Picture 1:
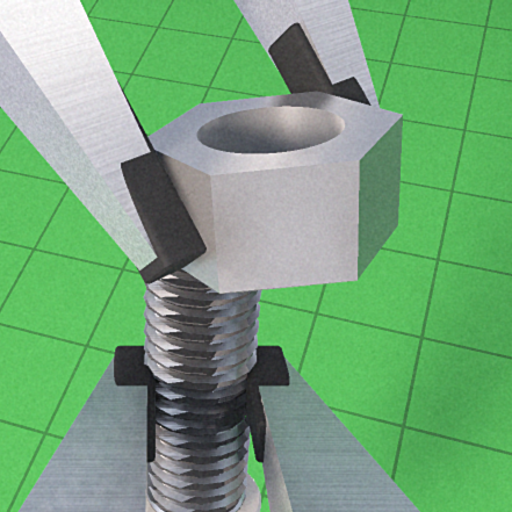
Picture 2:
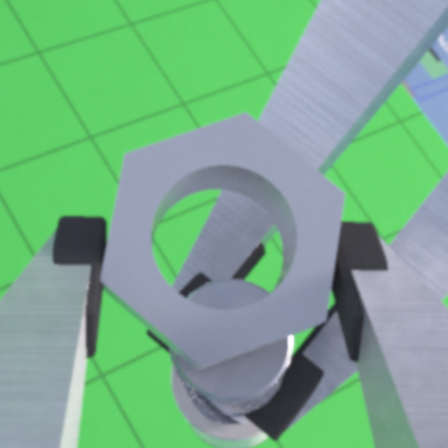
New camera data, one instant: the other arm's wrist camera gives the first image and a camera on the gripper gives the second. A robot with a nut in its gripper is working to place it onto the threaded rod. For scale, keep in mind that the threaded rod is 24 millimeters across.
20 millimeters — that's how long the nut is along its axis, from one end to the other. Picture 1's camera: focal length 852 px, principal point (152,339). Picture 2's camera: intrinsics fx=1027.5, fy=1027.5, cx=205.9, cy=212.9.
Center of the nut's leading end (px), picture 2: (217,253)
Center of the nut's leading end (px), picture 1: (274,238)
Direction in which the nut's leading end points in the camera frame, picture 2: [-0.05, 0.18, 0.98]
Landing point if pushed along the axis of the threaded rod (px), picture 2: (217,256)
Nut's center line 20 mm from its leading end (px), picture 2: (224,236)

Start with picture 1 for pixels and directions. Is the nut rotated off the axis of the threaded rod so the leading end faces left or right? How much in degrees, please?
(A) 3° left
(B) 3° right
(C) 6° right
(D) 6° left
C

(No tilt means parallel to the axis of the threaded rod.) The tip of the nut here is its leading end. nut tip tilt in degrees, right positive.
6
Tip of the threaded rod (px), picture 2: (231,338)

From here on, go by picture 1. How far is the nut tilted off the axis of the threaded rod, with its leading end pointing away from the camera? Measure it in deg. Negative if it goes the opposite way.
0
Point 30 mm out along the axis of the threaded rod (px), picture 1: (210,69)
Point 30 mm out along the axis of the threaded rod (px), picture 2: (230,311)
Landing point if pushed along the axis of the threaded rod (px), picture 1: (273,251)
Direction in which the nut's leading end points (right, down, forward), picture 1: [0.11, 0.85, 0.51]
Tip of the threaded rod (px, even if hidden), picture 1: (204,227)

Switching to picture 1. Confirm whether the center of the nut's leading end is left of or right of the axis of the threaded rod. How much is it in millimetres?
Right, 13.0 mm

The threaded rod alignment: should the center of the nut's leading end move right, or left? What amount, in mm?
Left, 13.0 mm
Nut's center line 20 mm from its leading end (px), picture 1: (269,130)

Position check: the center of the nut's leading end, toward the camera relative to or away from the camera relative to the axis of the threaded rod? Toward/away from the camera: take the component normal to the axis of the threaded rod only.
Toward

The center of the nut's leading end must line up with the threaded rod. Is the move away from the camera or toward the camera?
Away

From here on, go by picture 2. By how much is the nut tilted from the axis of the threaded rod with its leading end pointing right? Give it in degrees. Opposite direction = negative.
-4

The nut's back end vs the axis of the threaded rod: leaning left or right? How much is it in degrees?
Right, 4°

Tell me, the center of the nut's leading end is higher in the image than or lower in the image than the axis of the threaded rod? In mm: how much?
Higher, 15.7 mm
